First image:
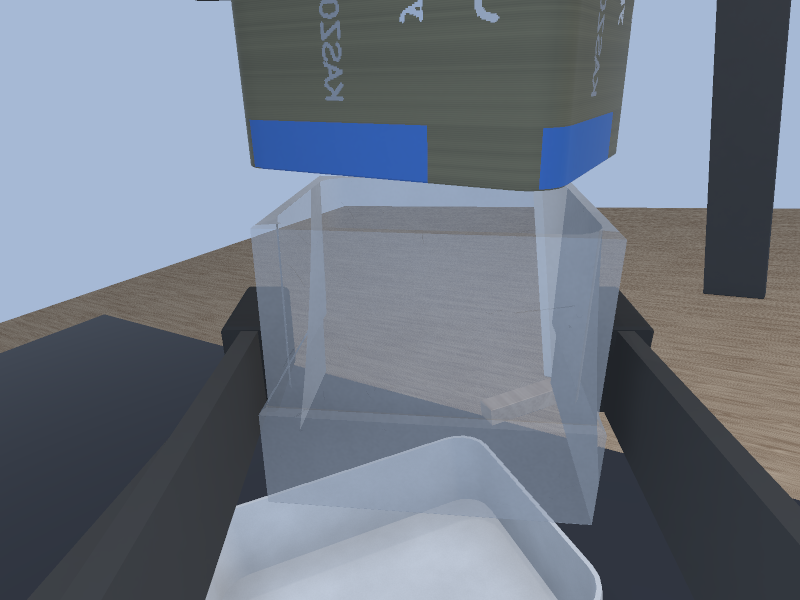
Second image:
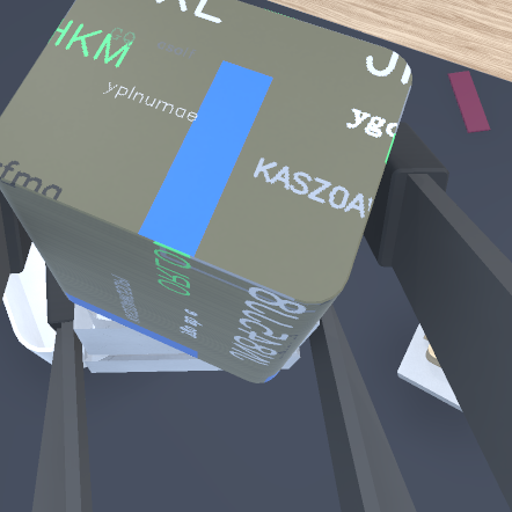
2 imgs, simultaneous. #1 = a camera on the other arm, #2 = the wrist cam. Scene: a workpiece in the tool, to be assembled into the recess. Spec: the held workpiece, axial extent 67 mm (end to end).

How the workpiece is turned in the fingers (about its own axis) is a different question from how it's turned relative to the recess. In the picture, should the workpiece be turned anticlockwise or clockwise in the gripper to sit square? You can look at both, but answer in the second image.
anticlockwise

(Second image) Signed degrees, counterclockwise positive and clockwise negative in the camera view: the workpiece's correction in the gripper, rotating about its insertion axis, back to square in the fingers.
25°

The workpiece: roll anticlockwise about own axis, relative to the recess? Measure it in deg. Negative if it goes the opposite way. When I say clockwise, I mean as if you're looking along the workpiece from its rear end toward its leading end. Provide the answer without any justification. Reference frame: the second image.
-25

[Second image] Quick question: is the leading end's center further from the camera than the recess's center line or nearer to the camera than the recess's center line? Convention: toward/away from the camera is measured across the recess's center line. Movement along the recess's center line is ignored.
Nearer

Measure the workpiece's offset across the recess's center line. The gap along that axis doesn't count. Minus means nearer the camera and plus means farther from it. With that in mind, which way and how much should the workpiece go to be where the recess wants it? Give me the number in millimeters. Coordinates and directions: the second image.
+10.2 mm

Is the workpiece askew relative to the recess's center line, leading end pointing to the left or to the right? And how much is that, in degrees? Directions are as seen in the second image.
1° right

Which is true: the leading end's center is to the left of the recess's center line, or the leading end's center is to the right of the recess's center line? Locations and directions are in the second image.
Right

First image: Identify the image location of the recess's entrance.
[438, 200]

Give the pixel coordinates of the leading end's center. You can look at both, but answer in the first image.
[437, 158]

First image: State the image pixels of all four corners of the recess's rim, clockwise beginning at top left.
[265, 225], [325, 177], [562, 182], [611, 235]

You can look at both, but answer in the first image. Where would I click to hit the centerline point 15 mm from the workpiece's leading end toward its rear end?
[438, 66]

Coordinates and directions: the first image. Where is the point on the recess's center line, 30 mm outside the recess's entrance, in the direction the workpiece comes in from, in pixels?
[443, 34]

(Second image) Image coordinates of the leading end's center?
[195, 258]

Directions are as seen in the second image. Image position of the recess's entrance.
[193, 232]

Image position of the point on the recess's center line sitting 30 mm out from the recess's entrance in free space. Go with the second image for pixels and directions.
[197, 183]

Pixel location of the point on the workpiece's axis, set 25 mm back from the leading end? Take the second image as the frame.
[197, 218]

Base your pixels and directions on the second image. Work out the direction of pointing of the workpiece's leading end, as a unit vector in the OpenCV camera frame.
[0.03, 0.45, 0.89]

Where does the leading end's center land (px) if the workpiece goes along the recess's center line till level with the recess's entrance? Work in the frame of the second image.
[194, 270]

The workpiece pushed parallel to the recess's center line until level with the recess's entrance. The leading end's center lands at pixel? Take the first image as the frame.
[436, 212]
